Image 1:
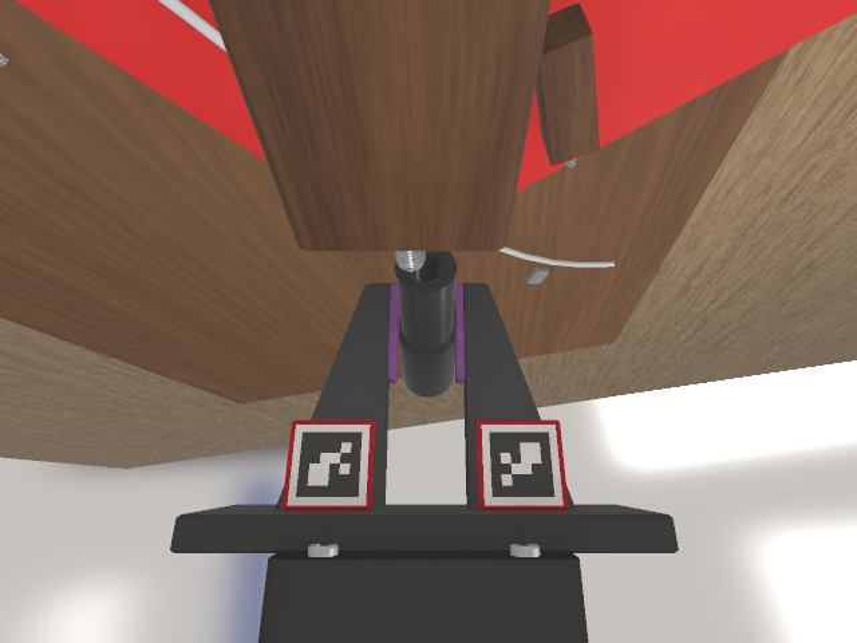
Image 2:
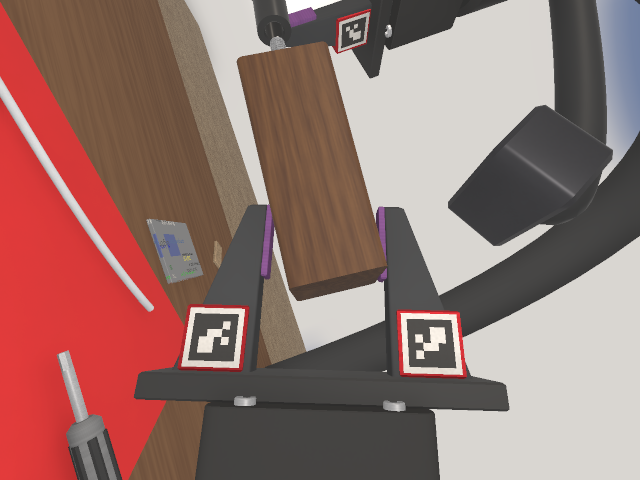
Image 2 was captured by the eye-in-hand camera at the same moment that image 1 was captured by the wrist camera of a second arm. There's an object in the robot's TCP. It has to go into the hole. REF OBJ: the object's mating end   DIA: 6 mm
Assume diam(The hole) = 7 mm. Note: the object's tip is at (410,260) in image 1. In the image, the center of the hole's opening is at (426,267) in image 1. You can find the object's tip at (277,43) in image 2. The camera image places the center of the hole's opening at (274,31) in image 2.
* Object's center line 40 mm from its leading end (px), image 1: (396,61)
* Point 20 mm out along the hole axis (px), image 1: (424,191)
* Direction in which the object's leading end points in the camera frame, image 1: [0.00, 0.51, 0.86]
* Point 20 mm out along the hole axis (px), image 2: (281,71)
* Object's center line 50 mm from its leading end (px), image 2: (303,148)
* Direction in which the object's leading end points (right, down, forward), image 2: [-0.23, -0.92, 0.32]
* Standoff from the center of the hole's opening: 2 mm
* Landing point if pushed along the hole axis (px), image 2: (276,38)
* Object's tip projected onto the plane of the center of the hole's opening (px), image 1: (411,267)

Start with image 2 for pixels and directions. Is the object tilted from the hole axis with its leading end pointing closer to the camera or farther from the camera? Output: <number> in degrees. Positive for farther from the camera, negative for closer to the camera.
0

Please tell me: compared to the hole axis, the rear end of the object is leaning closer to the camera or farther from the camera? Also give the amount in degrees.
0°

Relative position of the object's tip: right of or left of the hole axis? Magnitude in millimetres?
0 mm

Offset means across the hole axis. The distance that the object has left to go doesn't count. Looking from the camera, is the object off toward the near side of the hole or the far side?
Far side

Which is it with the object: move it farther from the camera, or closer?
Move it closer to the camera, 3 mm.

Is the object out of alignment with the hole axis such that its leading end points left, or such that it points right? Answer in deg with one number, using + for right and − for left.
-3

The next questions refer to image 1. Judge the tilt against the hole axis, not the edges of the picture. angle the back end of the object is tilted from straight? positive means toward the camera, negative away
+3°
